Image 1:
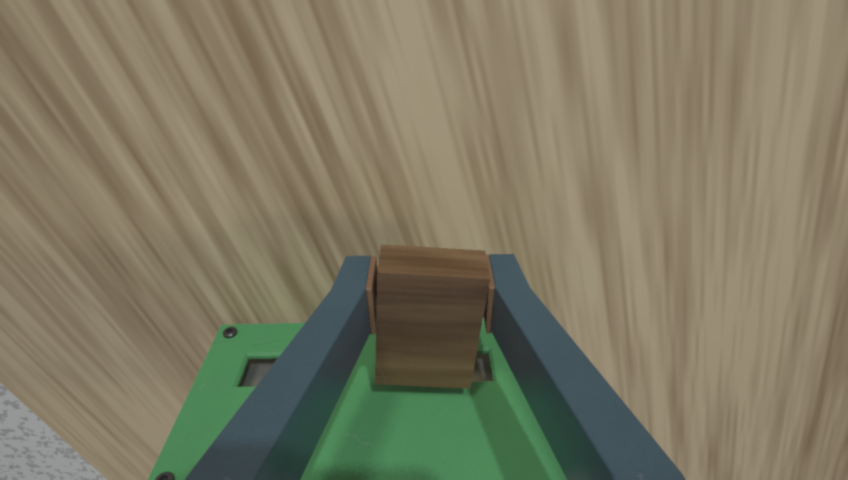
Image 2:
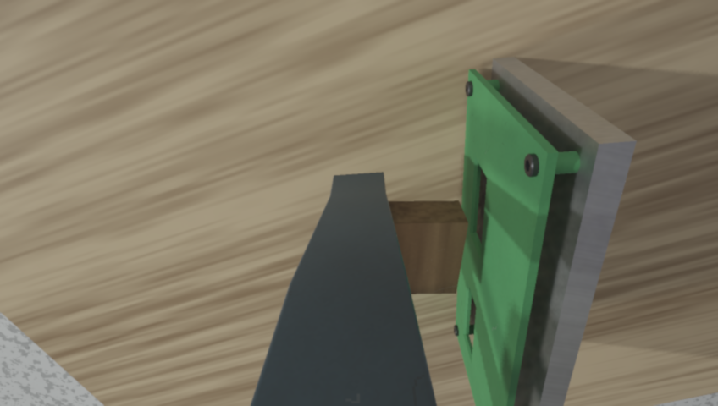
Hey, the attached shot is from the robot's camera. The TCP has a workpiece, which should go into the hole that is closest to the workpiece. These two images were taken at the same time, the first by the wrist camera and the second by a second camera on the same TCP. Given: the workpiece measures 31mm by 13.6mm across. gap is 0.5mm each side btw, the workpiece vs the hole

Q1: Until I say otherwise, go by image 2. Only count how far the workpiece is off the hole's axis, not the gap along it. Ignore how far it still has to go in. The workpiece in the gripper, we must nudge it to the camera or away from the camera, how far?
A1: Away from the camera, 3.7 mm.
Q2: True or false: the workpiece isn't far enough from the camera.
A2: True
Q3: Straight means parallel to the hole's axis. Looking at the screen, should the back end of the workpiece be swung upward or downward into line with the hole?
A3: downward
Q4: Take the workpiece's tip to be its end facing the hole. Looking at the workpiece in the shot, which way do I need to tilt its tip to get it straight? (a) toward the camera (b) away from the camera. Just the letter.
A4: a
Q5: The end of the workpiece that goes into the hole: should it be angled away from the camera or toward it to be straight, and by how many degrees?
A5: Toward the camera, 4°
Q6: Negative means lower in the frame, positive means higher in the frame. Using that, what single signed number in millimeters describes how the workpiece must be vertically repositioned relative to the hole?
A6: +13.6 mm
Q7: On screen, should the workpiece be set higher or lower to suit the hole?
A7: higher
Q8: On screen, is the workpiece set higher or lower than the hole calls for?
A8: lower
